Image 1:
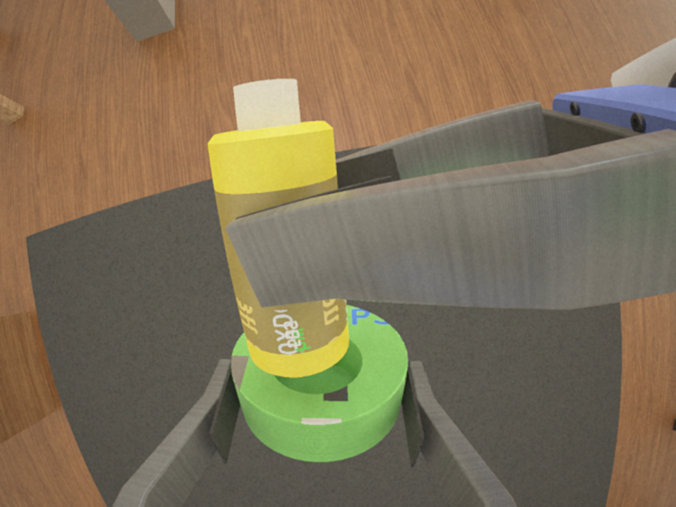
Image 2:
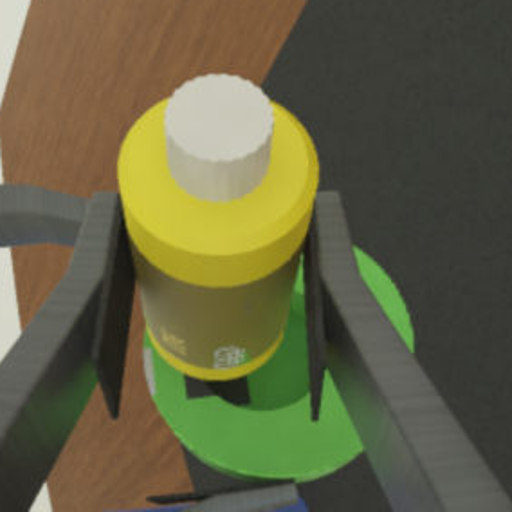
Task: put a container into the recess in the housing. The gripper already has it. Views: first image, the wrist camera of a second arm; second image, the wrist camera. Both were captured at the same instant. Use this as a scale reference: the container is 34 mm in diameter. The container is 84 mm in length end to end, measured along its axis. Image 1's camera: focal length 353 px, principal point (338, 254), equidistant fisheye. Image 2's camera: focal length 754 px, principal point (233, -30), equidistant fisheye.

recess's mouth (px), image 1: (316, 359)
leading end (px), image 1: (299, 347)
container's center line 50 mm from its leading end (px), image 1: (278, 205)
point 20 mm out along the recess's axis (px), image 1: (314, 319)
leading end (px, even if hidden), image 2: (215, 318)
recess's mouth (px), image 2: (262, 345)
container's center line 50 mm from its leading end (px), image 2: (217, 222)
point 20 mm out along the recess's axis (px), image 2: (262, 324)
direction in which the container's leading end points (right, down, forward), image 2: [-0.03, 0.74, 0.67]
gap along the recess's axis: 16 mm
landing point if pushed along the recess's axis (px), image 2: (219, 334)
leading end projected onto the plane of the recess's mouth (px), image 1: (302, 379)
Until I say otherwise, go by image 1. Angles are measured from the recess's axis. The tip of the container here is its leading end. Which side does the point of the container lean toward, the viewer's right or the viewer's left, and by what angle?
The viewer's right, 4°
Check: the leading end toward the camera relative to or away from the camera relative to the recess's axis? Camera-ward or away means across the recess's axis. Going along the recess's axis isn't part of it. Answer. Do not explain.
toward
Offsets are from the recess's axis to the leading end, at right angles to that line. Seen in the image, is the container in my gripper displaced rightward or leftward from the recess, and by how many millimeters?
Leftward, 6 mm
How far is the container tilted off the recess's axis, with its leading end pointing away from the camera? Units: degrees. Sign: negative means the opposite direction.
-4
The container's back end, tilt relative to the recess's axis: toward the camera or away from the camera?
away
